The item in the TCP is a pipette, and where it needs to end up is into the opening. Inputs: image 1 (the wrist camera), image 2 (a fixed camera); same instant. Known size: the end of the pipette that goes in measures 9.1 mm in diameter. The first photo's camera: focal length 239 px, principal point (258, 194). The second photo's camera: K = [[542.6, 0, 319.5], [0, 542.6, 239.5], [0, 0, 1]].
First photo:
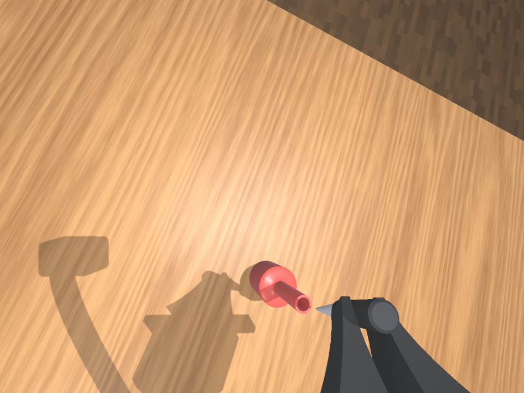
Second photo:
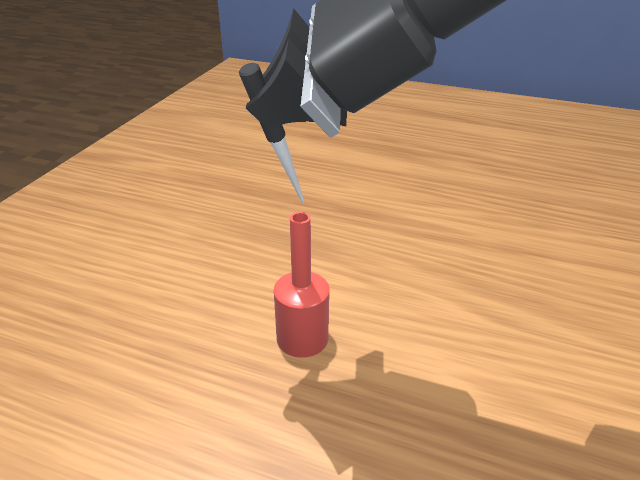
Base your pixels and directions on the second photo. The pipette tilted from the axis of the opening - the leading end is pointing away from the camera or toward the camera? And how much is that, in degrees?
away, 11.3 degrees
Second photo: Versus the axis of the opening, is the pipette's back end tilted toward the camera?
yes
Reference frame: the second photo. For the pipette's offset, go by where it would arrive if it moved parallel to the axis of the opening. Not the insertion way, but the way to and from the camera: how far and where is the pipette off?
7.1 mm too far from the camera
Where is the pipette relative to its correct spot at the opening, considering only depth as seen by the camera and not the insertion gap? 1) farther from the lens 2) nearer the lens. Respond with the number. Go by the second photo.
1
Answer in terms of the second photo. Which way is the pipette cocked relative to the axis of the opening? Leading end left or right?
right
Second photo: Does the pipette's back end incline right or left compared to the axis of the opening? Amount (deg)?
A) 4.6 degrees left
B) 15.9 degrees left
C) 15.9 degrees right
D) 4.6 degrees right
B
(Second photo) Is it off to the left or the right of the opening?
right
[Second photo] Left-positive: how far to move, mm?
2.0 mm
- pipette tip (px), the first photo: (316, 308)
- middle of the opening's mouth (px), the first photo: (303, 304)
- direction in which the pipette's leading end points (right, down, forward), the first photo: [-0.02, 0.41, 0.91]
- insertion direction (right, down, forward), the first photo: [-0.23, 0.15, 0.96]
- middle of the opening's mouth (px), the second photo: (300, 217)
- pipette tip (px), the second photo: (303, 201)
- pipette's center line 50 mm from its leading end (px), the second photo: (277, 140)
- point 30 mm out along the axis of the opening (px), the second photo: (299, 175)
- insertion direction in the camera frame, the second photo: [-0.01, 0.81, 0.59]
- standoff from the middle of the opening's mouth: 7.1 mm
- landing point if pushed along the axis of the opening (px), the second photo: (303, 211)
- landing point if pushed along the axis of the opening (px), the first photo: (312, 306)
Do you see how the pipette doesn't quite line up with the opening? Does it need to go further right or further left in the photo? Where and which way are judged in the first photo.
It needs to go further left.
